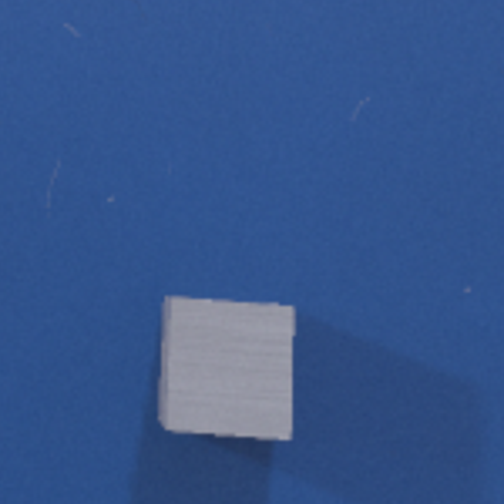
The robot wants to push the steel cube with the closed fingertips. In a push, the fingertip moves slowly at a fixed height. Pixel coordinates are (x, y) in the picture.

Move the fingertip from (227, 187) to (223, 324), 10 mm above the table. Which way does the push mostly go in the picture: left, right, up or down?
down

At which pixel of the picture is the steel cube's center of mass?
(224, 364)

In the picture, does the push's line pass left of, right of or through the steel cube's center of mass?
Through it

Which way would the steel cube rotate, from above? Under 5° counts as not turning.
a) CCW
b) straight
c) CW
b
